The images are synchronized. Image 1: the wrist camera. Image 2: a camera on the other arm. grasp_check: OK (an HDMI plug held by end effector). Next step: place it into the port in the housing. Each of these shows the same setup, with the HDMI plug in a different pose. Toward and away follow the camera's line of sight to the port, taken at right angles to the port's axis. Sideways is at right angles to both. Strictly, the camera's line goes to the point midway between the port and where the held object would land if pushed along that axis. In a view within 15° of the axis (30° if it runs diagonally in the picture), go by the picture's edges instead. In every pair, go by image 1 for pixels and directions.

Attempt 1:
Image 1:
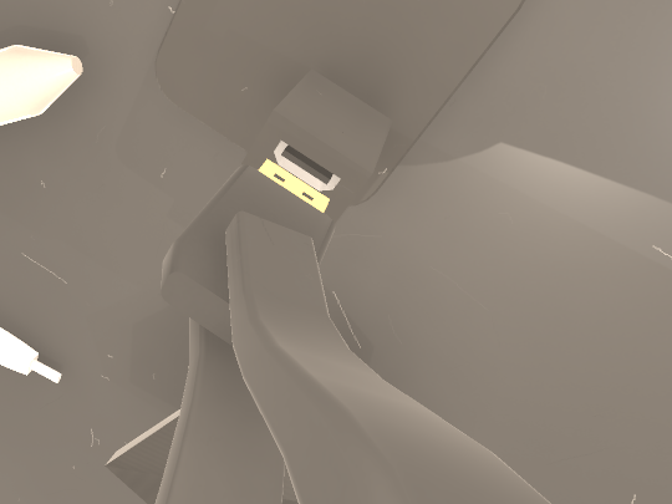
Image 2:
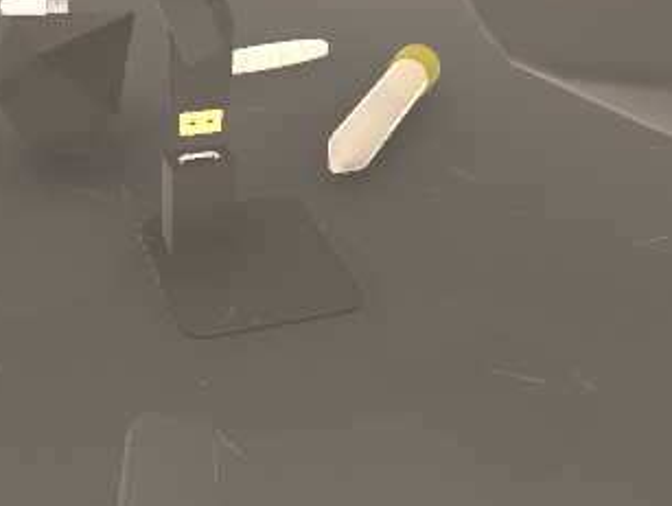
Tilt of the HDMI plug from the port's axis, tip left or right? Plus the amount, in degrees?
0 deg
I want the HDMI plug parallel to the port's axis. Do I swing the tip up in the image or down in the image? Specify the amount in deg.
0 deg

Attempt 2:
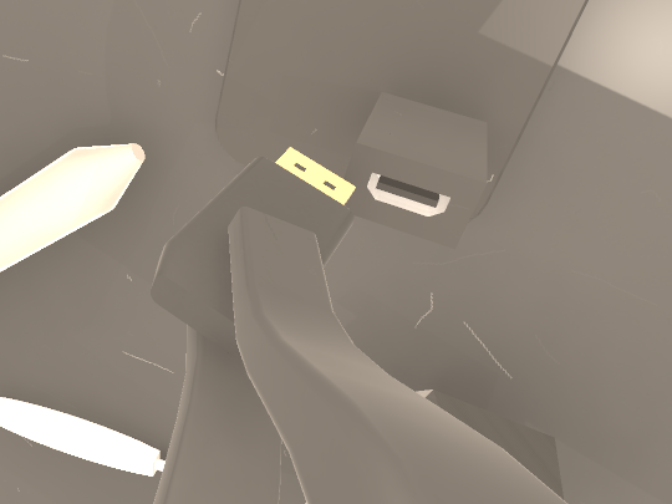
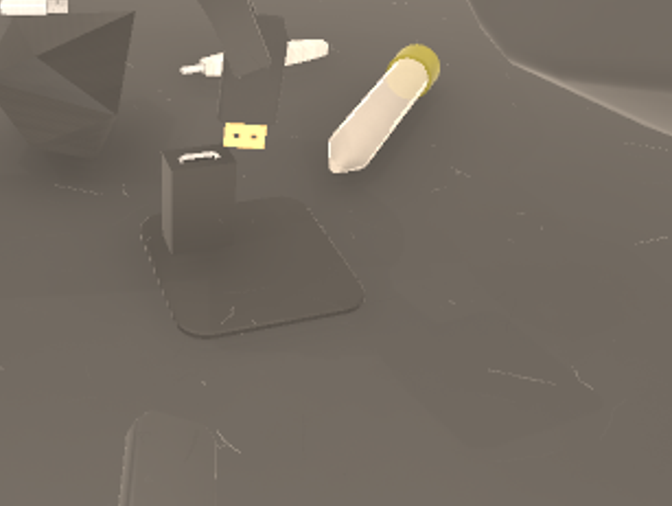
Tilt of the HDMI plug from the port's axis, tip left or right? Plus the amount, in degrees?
right, 7 deg
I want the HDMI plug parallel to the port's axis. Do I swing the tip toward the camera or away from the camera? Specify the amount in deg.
away, 8 deg

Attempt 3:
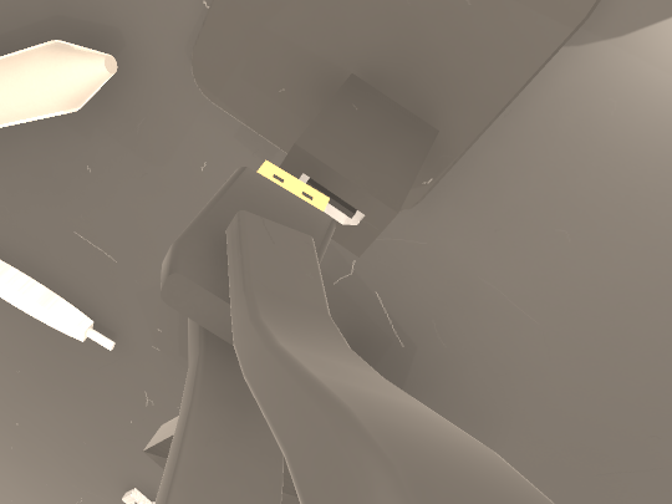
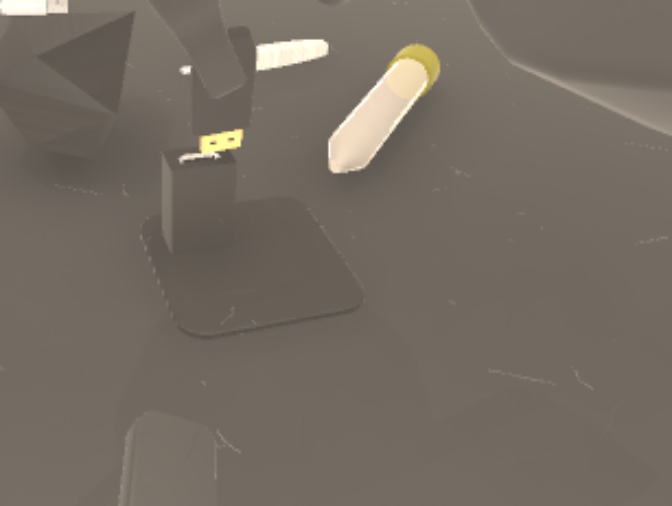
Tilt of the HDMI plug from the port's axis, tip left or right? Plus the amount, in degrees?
left, 3 deg
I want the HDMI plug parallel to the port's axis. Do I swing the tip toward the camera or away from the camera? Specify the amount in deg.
toward, 11 deg

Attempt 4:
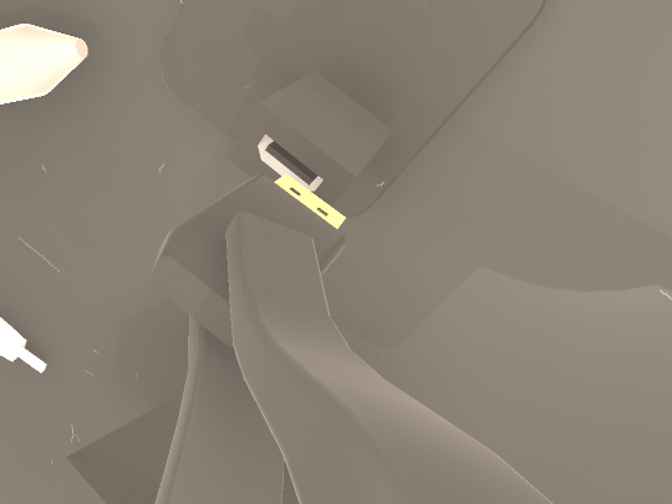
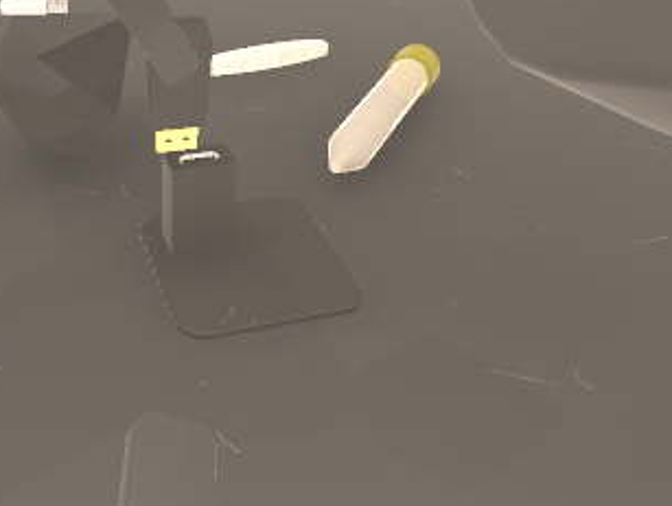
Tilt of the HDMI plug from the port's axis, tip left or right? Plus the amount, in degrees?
right, 2 deg
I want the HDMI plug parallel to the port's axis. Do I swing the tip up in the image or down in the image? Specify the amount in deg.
up, 2 deg

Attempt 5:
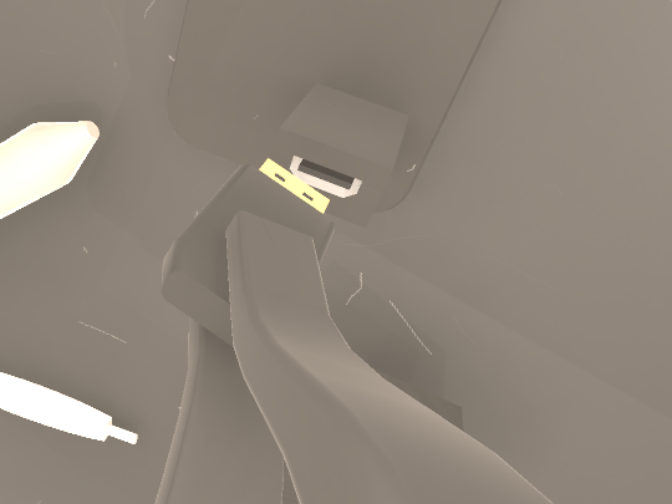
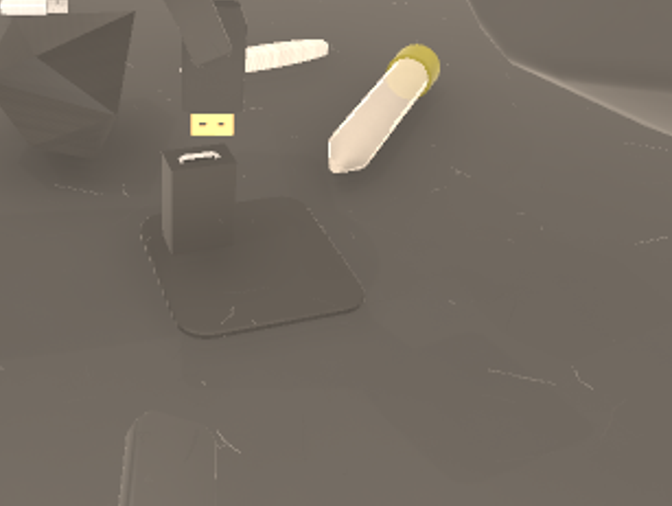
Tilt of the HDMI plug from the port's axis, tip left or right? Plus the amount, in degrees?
0 deg
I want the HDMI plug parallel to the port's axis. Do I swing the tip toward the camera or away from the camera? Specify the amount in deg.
0 deg
